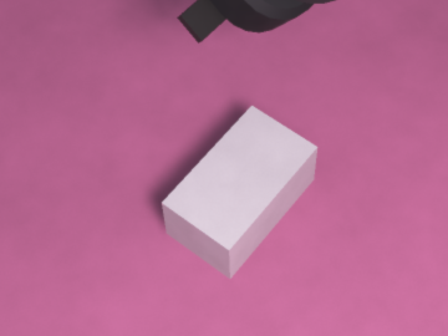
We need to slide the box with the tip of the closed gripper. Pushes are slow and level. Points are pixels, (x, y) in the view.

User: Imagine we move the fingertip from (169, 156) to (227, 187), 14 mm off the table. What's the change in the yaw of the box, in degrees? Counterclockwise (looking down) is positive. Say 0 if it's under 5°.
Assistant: 0
